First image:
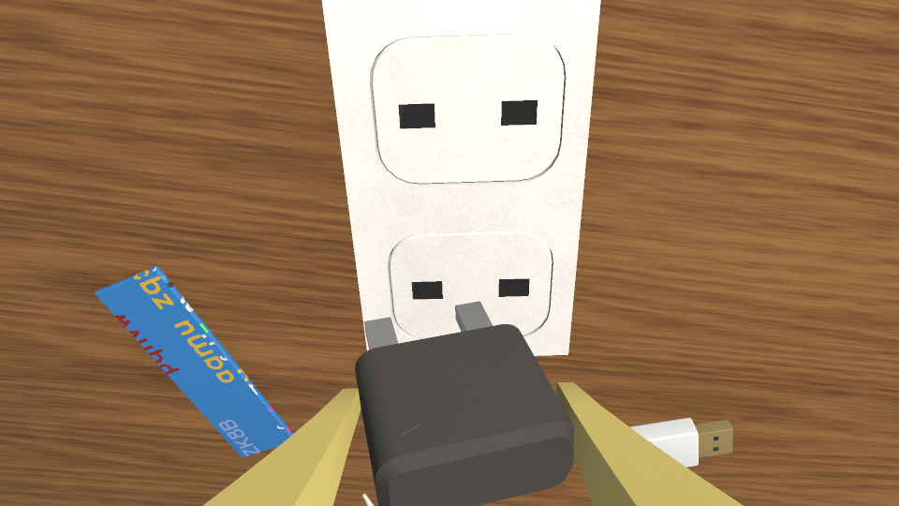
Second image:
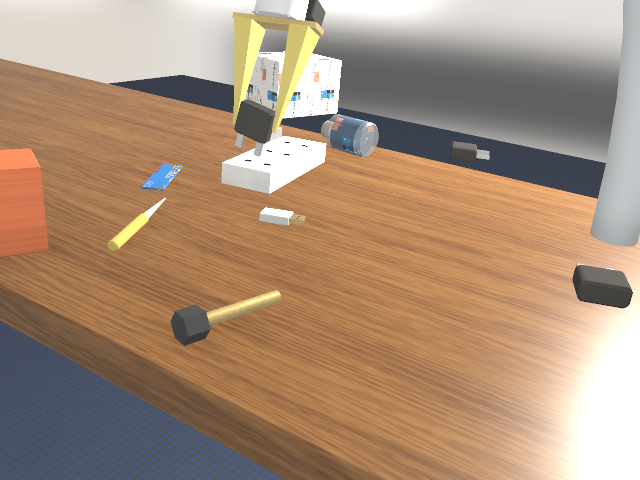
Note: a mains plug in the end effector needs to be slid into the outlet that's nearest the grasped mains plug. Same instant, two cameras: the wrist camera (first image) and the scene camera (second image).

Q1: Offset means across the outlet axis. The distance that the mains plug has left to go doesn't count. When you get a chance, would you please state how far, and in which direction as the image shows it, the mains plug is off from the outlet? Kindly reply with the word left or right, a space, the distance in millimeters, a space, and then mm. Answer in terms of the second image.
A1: left 10.6 mm

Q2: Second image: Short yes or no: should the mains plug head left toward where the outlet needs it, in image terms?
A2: No

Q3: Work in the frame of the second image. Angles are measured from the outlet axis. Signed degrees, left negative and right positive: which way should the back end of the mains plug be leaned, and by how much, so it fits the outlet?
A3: -11.9°

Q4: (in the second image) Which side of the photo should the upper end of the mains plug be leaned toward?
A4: The left.

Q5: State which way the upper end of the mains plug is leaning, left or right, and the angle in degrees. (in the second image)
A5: Right, 11.9 degrees

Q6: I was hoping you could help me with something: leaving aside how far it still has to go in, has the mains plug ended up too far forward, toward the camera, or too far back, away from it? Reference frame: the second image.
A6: back

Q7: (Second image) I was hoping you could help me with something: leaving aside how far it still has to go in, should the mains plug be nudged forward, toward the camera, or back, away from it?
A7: forward

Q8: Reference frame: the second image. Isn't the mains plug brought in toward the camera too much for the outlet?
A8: No

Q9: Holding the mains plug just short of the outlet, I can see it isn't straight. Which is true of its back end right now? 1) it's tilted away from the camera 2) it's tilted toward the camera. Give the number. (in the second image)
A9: 2

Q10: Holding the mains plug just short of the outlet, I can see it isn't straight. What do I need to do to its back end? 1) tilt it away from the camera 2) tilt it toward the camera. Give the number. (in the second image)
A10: 1
